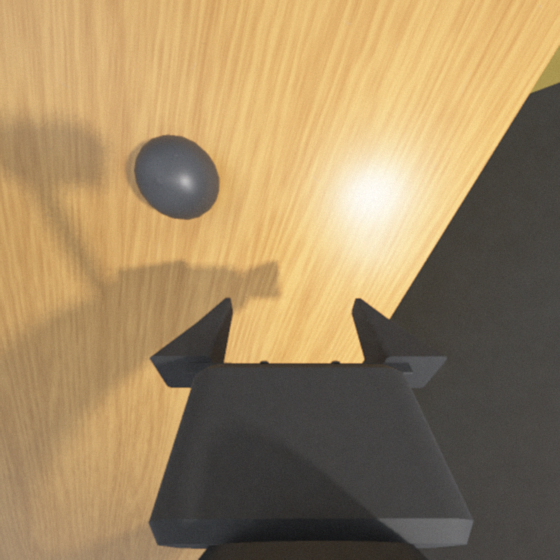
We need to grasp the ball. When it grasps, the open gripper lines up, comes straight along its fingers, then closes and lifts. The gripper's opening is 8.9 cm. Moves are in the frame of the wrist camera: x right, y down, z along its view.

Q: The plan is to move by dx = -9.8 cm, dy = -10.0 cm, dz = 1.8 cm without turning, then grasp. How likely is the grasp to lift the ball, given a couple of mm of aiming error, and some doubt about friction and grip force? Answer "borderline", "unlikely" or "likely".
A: borderline
